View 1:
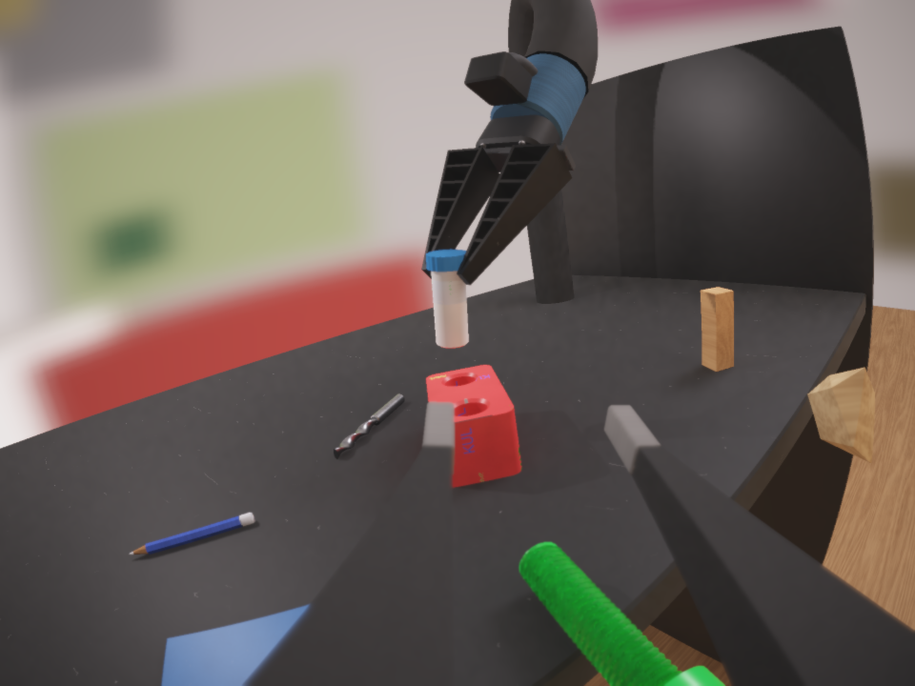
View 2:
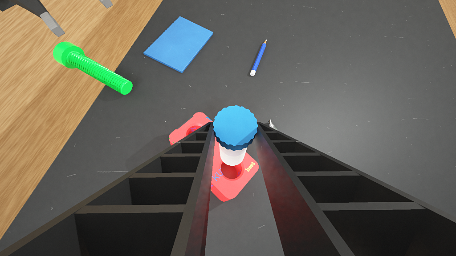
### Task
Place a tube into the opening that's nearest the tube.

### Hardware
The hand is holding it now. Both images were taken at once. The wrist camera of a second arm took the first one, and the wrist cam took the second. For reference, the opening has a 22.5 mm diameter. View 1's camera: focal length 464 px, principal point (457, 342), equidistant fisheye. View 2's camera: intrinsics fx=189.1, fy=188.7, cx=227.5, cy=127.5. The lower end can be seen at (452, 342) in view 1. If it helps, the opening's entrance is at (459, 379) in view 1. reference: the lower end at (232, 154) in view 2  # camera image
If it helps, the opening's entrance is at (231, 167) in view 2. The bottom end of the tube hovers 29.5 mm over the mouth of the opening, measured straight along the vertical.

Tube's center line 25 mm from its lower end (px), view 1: (450, 307)
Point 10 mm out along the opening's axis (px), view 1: (457, 366)
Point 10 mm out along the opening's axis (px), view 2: (233, 165)
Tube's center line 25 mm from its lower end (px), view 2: (233, 144)
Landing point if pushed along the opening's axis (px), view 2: (227, 162)
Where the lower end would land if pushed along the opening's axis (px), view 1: (459, 383)

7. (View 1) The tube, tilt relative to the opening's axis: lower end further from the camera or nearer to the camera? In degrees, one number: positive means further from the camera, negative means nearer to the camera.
6

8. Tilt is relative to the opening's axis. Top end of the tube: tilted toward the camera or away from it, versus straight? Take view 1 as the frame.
Toward

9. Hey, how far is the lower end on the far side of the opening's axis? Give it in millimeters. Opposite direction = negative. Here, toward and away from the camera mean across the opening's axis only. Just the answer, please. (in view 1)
-8

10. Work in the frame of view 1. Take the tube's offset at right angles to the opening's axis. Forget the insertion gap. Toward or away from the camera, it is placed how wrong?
Too much toward the camera

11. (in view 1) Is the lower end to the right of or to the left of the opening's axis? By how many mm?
Left, 1 mm

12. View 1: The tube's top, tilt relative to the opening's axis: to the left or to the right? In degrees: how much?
Right, 6°

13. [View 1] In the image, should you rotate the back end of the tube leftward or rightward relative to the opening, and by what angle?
Leftward, 6°
